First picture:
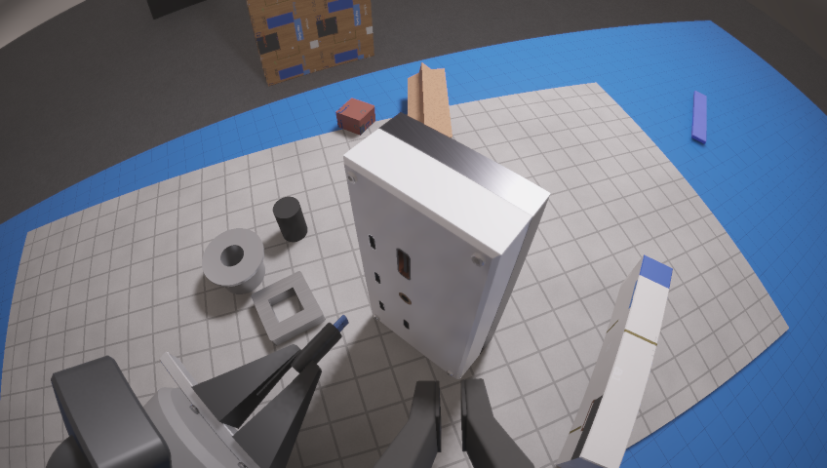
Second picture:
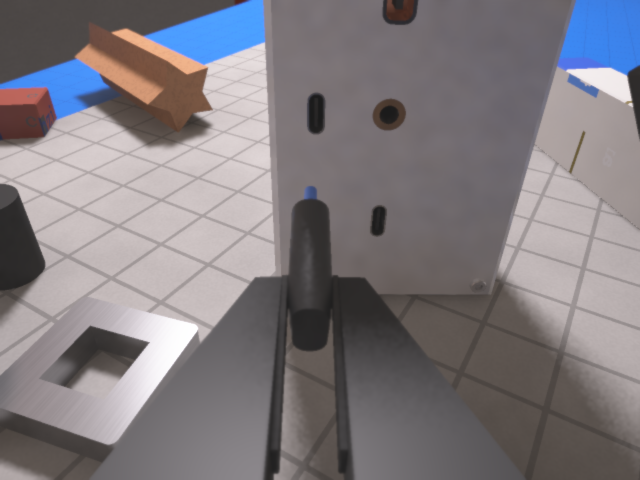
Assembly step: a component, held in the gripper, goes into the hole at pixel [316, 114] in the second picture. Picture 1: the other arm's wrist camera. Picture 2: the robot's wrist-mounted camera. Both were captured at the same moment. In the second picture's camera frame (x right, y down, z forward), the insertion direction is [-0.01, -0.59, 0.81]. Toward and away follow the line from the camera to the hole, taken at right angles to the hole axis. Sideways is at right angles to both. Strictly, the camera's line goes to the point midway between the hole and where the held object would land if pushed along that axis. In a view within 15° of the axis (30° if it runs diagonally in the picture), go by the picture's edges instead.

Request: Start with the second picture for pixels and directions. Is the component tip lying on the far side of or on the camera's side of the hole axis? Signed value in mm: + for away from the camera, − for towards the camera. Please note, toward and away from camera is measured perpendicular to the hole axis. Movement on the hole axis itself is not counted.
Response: +9.9
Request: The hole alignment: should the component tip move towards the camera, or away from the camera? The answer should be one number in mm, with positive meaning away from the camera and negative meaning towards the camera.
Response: -9.9
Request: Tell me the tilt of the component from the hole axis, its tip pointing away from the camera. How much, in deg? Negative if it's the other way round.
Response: -3
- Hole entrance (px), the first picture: x=377, y=278
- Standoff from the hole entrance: 21.4 mm
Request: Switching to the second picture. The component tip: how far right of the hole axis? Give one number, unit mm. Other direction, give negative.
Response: -1.2
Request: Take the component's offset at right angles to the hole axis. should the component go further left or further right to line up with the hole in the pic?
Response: further right
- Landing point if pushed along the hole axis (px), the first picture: x=377, y=287
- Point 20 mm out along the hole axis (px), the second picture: x=316, y=154
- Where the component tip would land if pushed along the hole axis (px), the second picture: x=311, y=154
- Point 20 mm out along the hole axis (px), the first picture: x=347, y=308
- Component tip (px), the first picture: x=346, y=318
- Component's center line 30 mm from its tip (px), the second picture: x=309, y=314
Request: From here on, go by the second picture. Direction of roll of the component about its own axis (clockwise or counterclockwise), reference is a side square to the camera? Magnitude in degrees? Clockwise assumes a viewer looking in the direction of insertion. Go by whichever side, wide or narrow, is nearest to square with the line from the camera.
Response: 0°
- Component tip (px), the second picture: x=310, y=202
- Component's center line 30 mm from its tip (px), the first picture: x=300, y=365
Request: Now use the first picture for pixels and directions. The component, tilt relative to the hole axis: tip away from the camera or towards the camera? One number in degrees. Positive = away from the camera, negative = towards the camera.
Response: -3
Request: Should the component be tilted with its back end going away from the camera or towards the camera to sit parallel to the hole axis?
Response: Towards
